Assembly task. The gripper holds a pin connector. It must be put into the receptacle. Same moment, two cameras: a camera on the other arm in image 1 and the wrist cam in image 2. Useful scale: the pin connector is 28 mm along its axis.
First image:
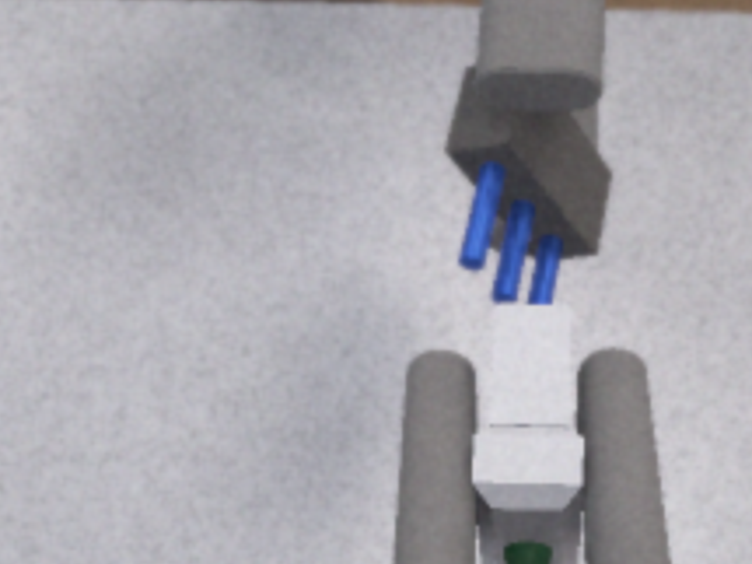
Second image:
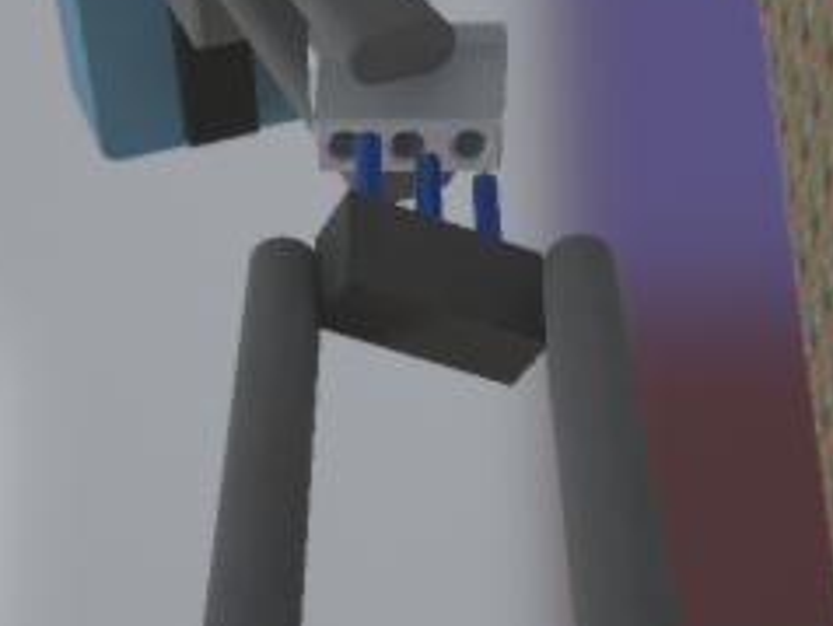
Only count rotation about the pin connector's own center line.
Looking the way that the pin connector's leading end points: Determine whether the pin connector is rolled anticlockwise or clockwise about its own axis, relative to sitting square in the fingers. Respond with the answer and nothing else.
clockwise
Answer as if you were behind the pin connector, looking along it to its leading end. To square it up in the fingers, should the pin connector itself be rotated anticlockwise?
yes
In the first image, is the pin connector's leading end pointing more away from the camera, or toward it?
toward
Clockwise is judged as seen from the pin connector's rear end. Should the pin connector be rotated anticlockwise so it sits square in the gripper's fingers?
yes
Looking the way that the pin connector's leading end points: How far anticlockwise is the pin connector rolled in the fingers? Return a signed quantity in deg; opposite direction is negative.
-27
